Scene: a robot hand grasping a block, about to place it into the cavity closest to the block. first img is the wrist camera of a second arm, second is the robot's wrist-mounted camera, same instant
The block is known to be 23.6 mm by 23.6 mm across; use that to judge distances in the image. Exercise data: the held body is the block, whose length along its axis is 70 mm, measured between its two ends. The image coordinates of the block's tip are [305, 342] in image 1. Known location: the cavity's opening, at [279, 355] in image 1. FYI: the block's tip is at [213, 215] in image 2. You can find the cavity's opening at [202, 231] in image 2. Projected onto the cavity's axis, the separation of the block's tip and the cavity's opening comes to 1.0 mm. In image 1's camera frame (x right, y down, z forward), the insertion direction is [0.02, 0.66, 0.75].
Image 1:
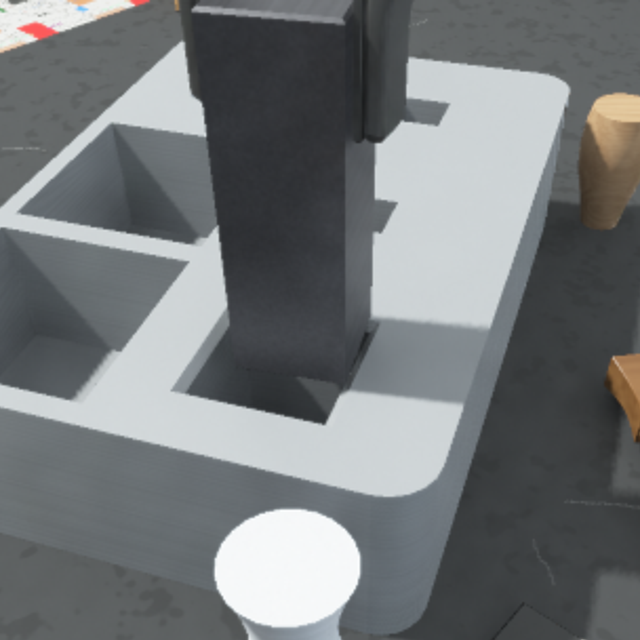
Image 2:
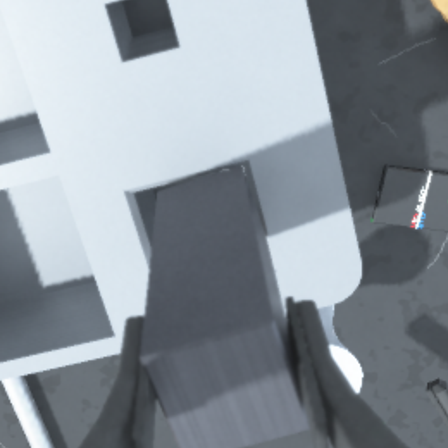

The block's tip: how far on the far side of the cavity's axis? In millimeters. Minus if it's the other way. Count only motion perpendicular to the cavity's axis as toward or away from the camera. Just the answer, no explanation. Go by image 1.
+2.6
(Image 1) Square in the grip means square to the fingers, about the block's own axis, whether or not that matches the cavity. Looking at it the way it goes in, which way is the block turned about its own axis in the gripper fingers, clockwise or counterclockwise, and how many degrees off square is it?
13° counterclockwise
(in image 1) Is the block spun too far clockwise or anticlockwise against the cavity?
anticlockwise
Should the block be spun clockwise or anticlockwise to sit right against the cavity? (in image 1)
clockwise
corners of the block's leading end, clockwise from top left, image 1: [270, 304], [367, 318], [343, 384], [238, 367]
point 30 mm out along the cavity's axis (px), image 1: [270, 229]
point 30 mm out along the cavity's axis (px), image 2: [204, 292]
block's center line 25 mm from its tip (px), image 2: [216, 262]
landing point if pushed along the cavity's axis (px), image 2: [212, 213]
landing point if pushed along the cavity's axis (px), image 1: [305, 346]
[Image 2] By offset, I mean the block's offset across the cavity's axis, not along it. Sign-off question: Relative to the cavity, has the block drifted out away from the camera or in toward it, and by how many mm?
In toward the camera, 5.2 mm
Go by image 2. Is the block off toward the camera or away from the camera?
toward the camera
